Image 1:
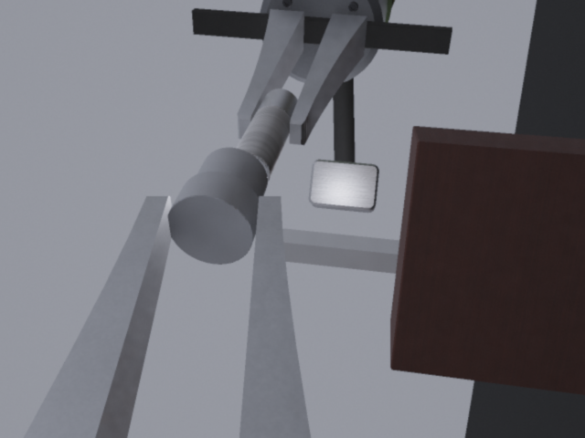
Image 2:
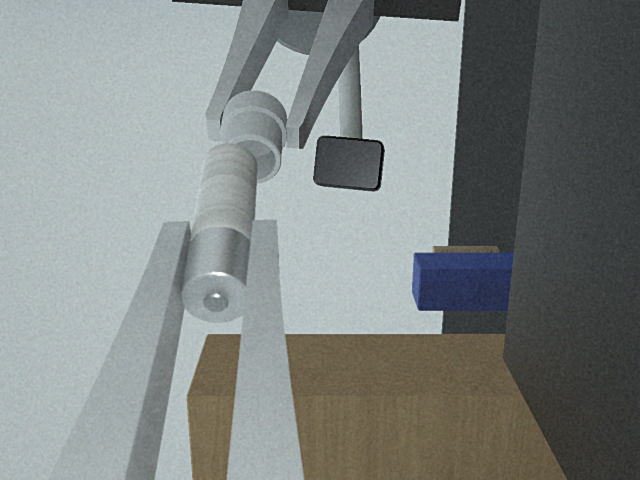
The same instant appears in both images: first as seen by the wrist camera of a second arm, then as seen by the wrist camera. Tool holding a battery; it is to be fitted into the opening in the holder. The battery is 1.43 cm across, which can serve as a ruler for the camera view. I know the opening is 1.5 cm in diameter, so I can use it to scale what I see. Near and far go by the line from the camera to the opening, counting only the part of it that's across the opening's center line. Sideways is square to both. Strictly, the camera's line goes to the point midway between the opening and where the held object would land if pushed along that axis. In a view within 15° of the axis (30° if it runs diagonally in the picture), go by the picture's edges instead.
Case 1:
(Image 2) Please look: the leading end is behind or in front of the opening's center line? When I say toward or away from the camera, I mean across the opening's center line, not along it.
in front

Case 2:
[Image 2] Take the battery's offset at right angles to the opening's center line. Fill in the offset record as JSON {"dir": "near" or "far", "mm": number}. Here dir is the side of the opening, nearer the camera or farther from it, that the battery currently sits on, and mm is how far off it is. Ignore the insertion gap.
{"dir": "near", "mm": 15.2}

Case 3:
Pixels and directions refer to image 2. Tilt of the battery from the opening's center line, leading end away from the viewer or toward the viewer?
away

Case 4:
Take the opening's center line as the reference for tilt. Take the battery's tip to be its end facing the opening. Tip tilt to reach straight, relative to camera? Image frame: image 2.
2.2° toward the camera.

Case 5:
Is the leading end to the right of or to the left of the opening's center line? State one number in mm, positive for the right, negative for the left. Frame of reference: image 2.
-5.7

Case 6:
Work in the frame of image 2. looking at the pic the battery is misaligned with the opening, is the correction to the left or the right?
to the right
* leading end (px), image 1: (248, 172)
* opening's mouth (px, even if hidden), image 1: (235, 175)
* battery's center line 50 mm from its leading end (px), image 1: (281, 105)
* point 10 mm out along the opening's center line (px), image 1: (244, 156)
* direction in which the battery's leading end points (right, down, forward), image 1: [-0.20, 0.58, -0.79]
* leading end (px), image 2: (230, 165)
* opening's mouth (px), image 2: (251, 160)
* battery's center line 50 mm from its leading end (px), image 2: (216, 300)
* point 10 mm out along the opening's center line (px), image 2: (249, 180)
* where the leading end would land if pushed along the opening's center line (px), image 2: (236, 115)
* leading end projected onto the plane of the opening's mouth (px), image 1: (227, 220)
